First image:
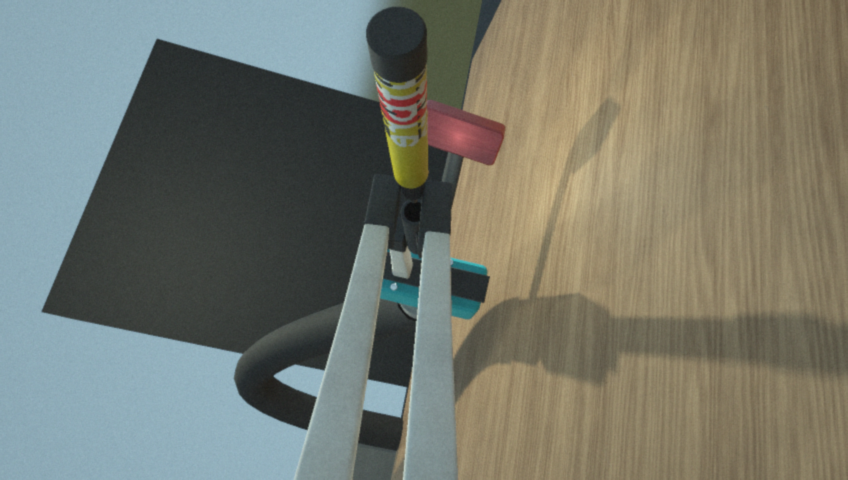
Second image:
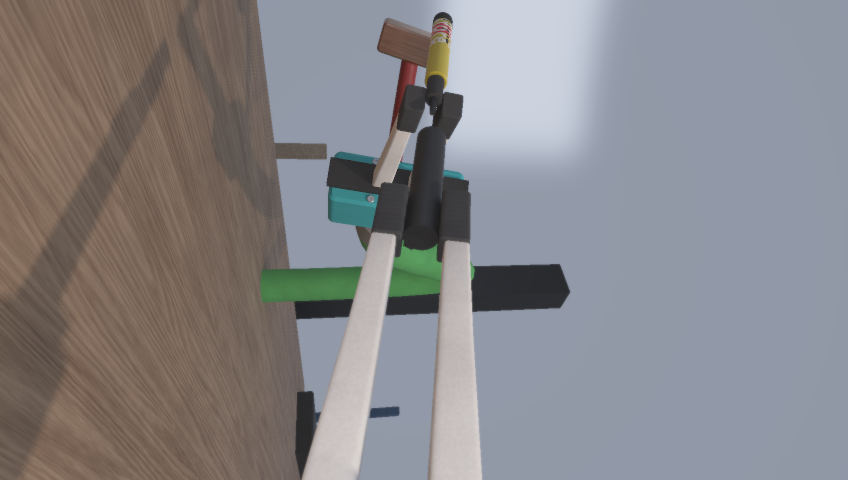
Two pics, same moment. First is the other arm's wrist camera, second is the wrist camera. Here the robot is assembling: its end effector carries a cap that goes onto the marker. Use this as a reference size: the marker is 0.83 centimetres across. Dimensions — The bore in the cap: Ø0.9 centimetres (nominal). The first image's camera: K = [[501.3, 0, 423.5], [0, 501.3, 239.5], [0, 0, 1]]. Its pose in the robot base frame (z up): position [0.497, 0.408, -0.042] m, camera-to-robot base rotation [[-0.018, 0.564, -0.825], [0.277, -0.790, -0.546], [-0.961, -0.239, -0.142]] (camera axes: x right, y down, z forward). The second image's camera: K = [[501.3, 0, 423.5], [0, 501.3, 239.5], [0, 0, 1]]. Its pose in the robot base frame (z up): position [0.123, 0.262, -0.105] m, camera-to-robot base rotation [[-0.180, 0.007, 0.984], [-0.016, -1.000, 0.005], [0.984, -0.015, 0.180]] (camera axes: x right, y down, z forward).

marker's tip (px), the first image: [414, 199]
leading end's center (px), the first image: [414, 211]
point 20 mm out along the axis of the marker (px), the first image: [415, 215]
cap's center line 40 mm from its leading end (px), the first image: [417, 235]
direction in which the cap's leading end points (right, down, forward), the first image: [-0.01, -0.24, -0.97]
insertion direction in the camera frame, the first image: [-0.01, -0.24, -0.97]
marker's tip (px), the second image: [432, 113]
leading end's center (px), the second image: [431, 138]
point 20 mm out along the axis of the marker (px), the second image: [429, 139]
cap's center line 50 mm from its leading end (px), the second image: [422, 224]
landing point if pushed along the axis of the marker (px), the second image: [434, 109]
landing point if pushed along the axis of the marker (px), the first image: [412, 194]
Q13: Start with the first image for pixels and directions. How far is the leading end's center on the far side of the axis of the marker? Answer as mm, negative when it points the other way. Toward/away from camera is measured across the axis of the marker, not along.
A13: 2.3
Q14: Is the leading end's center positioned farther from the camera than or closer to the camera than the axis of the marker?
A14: farther
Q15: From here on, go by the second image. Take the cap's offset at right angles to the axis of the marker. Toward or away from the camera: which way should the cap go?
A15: Away from the camera
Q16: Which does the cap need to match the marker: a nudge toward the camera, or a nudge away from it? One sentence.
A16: It needs a nudge away from the camera.
